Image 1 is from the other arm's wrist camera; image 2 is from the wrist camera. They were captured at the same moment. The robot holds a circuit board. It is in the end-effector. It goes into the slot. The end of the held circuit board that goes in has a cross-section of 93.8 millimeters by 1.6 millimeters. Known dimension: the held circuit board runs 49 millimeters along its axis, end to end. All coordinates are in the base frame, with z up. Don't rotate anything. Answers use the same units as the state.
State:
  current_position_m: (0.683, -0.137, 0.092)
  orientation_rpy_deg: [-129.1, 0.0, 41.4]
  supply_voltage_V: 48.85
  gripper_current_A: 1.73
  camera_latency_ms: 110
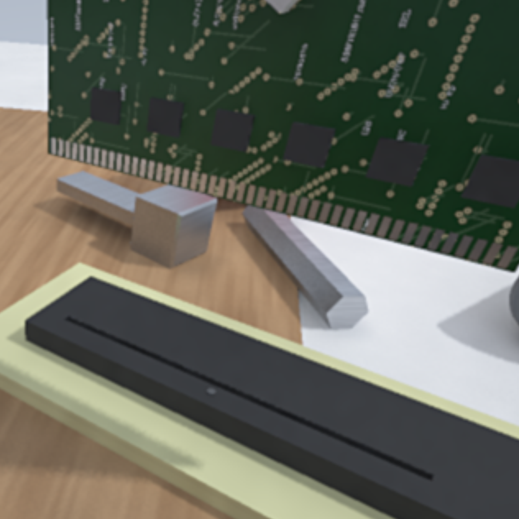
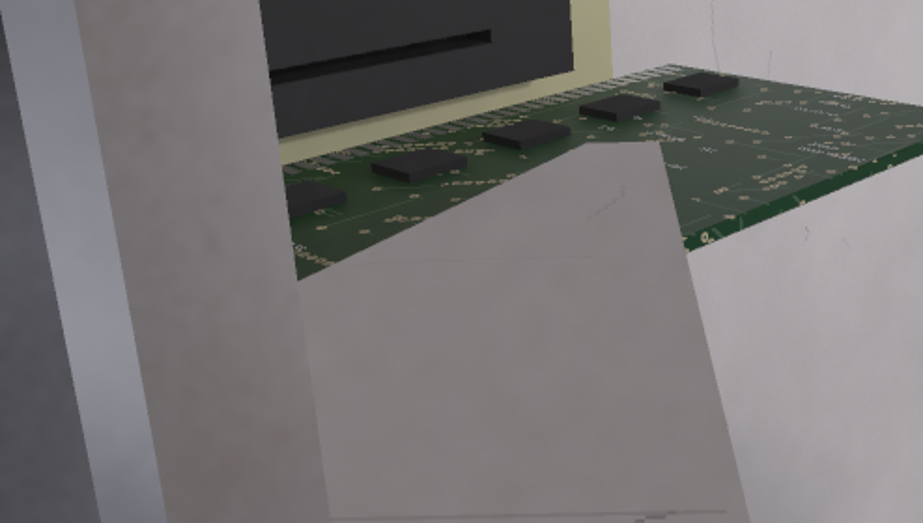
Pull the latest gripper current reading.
1.73 A

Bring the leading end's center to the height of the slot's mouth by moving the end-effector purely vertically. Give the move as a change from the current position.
(0.000, 0.000, -0.045)

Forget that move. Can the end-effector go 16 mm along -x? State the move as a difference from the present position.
(-0.016, 0.000, 0.000)
